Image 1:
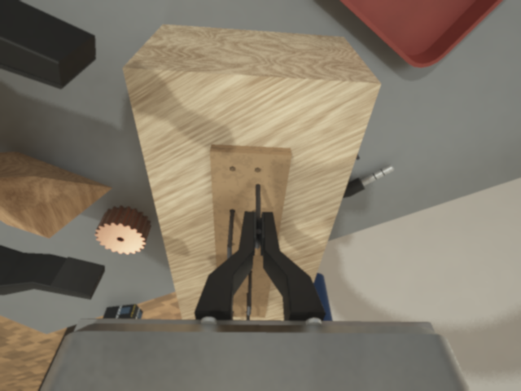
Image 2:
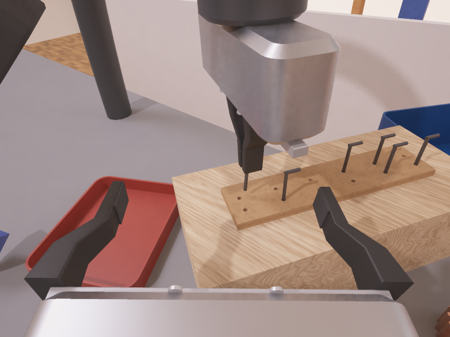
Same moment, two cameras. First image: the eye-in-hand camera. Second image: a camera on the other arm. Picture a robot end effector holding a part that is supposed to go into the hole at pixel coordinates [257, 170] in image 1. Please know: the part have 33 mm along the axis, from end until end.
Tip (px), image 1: [257, 185]
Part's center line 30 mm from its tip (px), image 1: [258, 230]
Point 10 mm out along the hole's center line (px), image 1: [257, 181]
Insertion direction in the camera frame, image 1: [-0.01, -0.67, 0.74]
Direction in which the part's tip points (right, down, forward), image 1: [-0.01, -0.73, 0.68]
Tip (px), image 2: [245, 190]
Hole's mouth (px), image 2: [239, 198]
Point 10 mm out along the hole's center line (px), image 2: [239, 189]
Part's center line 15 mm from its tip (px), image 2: [246, 175]
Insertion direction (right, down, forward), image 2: [0.05, 0.78, 0.62]
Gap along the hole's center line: 7.0 mm
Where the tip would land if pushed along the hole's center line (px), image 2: [245, 196]
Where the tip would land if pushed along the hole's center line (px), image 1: [257, 177]

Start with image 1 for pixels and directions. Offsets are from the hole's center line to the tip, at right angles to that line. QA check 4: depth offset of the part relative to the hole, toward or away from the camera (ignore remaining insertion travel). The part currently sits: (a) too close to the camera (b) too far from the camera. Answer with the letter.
b

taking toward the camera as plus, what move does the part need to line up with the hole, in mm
+5.0 mm

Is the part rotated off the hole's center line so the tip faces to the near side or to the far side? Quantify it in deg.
Near side, 5 deg

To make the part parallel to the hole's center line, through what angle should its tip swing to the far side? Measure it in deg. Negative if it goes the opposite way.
5

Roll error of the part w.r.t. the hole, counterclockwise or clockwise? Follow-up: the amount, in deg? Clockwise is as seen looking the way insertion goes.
Can't tell exactly from this view: somewhere between 8 deg clockwise and 44 deg counterclockwise. I'd look again from closer, or from another side.
